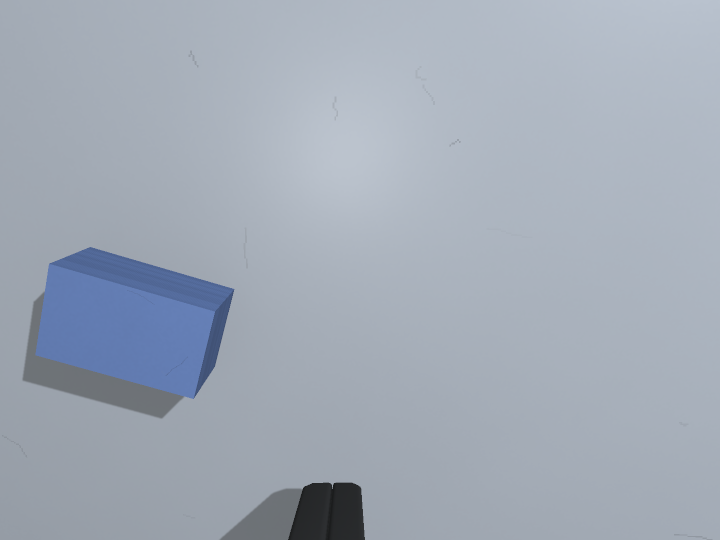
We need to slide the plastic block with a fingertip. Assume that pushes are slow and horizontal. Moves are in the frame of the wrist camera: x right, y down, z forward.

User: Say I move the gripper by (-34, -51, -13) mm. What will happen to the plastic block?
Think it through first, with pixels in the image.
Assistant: The push goes from (332, 490) to (164, 272).
In the image, it goes mostly up.
The center of mass is at (140, 320). Projected to the push's height, it's at (136, 323).
The push's line passes right of the center of mass.
Pushing up, right of the center of mass, turns it counterclockwise.
Answer: It slides, and turns counterclockwise by about 35° (seen from above).
